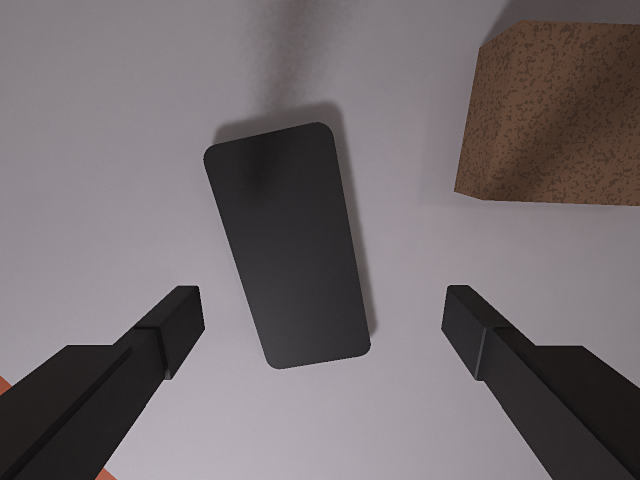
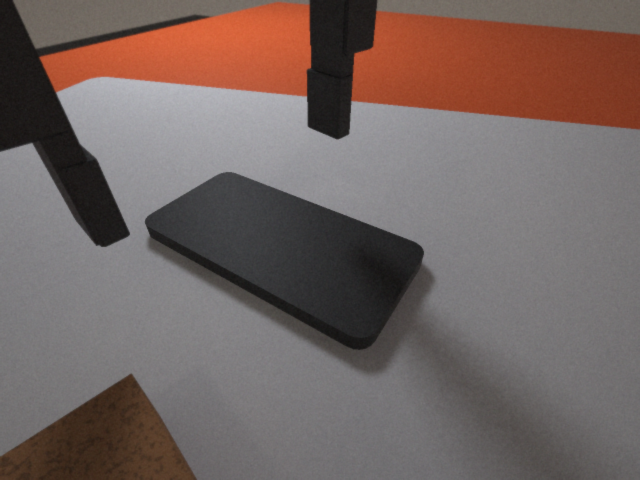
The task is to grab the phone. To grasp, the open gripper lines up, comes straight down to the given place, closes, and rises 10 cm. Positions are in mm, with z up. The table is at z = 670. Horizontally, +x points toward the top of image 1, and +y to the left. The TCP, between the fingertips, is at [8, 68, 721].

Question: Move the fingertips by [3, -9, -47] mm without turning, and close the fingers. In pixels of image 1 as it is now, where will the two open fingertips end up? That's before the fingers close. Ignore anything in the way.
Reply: [249, 260] and [426, 260]

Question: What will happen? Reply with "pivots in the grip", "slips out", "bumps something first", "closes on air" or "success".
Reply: bumps something first
